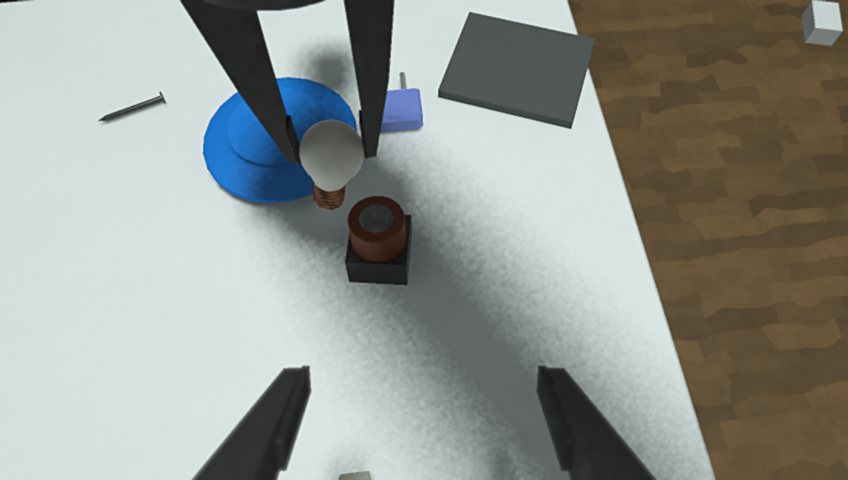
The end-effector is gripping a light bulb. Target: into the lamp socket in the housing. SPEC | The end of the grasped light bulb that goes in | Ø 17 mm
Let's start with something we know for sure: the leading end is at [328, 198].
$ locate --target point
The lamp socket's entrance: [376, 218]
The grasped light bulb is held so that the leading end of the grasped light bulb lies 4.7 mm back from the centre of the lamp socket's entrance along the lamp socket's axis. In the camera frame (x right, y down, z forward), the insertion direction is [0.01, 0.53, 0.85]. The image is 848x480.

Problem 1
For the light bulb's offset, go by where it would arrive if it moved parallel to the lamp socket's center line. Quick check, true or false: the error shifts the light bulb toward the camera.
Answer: False
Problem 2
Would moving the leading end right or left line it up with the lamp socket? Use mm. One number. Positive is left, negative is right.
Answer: -22.9
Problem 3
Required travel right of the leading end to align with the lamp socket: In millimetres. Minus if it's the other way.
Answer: 22.9
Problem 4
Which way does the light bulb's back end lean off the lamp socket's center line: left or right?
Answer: Right
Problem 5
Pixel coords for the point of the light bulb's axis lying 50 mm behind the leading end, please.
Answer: [333, 132]
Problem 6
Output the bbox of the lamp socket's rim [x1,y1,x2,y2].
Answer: [359, 204, 392, 232]
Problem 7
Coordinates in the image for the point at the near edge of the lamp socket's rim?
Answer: [379, 232]
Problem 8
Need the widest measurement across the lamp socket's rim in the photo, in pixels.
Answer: 34 px
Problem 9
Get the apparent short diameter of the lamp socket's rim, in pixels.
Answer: 28 px
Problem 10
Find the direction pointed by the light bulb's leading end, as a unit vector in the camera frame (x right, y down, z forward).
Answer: [-0.17, 0.57, 0.80]
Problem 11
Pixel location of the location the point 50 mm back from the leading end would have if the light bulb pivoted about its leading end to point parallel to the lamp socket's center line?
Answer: [313, 135]
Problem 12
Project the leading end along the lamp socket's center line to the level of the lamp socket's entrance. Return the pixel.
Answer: [329, 203]
